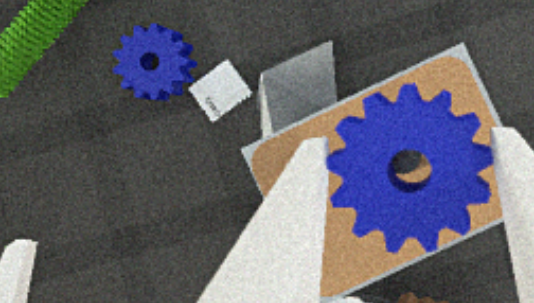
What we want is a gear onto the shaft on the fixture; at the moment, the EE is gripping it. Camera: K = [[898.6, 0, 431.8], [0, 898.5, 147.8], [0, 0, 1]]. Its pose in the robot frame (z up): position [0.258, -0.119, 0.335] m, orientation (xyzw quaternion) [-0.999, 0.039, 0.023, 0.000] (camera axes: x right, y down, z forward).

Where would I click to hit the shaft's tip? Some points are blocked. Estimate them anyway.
x=401, y=154
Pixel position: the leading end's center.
x=412, y=162
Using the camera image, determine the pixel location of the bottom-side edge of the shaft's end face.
x=401, y=174
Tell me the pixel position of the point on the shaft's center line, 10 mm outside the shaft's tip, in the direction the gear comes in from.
x=397, y=155
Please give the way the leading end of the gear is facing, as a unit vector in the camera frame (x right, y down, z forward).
[0.03, -0.11, 0.99]
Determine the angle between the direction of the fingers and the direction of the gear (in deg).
22°
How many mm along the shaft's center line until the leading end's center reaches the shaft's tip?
Unclear from nearly end-on: probably 0 to 9 mm. A side view would settle it.
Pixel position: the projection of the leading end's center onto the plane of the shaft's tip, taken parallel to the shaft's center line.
x=413, y=161
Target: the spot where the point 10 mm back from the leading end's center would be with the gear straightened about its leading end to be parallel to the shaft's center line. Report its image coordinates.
x=408, y=163
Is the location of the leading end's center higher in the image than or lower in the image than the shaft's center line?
lower
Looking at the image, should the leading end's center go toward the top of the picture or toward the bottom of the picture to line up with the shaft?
up
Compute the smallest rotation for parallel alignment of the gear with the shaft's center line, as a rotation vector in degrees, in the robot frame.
[-6, 0, 0]
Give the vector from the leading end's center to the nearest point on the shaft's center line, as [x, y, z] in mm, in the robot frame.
[-2.0, 1.4, 0.0]
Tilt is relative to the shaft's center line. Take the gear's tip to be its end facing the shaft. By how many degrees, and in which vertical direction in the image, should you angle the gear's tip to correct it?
6° down
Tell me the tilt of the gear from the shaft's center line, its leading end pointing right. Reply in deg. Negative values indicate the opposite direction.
-1
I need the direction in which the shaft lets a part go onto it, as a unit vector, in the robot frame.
[0.00, 0.00, -1.00]
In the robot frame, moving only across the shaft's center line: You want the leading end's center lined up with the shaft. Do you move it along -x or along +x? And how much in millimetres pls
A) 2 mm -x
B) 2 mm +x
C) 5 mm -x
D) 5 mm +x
A
